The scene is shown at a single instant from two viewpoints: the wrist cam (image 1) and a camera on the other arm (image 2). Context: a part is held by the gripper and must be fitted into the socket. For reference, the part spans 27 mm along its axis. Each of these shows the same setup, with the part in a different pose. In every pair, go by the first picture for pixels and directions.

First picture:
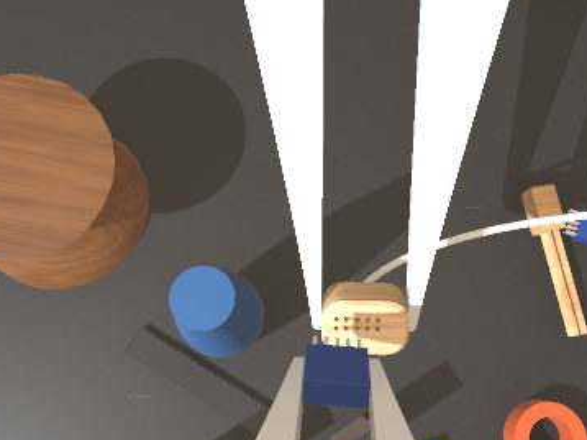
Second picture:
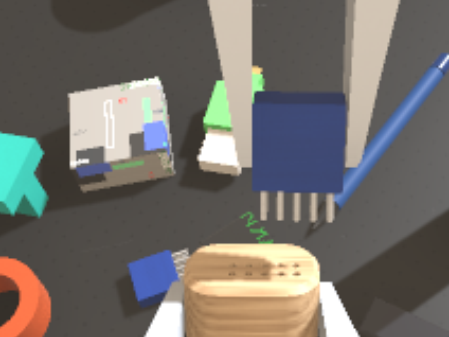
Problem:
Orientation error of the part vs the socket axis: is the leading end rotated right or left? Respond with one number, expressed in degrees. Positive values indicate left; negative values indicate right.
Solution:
0

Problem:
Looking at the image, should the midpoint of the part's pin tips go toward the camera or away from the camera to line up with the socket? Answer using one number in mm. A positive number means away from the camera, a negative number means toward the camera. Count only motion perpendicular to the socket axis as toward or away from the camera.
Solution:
0.8

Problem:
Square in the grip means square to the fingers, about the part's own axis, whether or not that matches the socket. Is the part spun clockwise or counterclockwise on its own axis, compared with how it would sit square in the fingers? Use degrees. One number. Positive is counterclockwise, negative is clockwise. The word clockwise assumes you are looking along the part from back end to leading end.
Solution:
-4

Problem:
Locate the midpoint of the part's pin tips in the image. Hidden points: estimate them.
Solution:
(336, 343)

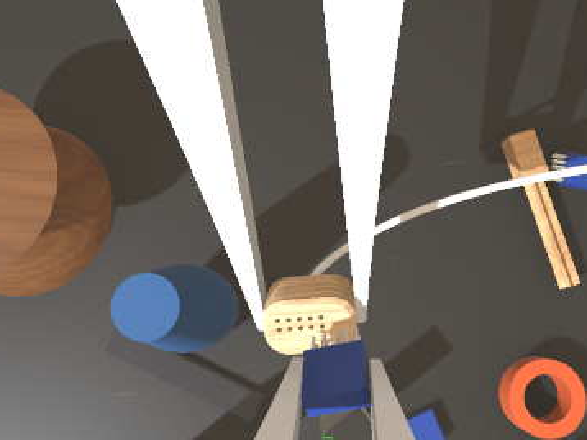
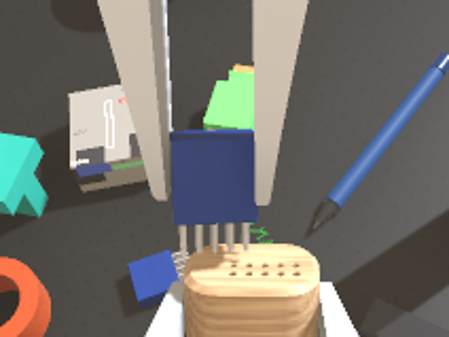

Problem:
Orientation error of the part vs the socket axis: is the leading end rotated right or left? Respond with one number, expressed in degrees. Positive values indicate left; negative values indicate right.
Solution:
1

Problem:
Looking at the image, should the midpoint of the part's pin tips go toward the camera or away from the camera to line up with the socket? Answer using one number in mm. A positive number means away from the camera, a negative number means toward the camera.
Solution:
-2.1

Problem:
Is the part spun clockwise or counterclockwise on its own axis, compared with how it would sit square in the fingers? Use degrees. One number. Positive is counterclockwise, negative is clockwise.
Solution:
15

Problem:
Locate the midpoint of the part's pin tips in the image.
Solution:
(336, 337)

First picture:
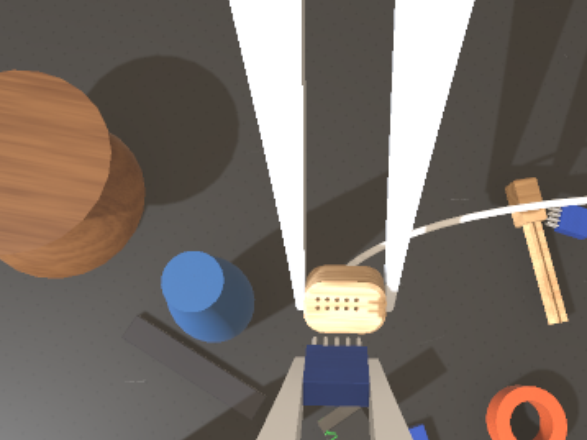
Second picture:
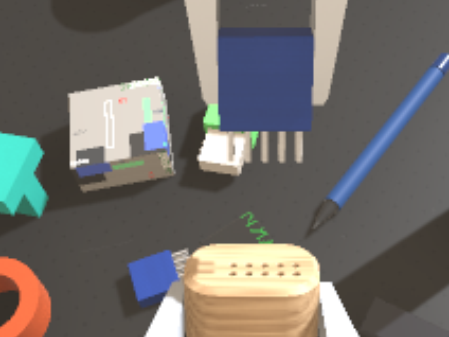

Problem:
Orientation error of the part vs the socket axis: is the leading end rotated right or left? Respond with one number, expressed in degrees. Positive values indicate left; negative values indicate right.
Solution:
0

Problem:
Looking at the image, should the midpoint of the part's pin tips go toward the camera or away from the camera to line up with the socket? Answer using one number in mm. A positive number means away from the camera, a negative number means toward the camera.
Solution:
0.0

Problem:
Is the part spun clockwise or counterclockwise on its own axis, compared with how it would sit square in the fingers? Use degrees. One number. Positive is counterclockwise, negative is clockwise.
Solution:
0

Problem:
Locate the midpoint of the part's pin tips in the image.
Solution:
(336, 343)

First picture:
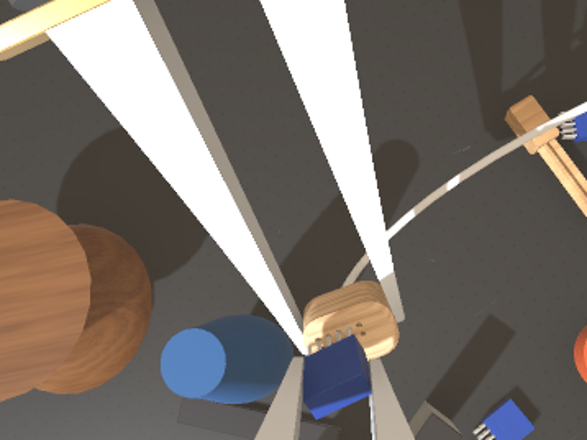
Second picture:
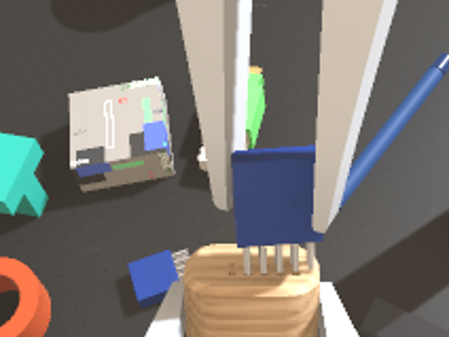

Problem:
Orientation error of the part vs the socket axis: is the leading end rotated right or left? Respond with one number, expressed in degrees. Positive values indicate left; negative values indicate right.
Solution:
3

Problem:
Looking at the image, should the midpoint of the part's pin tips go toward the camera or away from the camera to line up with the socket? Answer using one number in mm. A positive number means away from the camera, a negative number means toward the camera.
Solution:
-1.1

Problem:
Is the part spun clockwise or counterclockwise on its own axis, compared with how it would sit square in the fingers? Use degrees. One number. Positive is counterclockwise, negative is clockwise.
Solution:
28

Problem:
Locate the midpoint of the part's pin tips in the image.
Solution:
(331, 341)
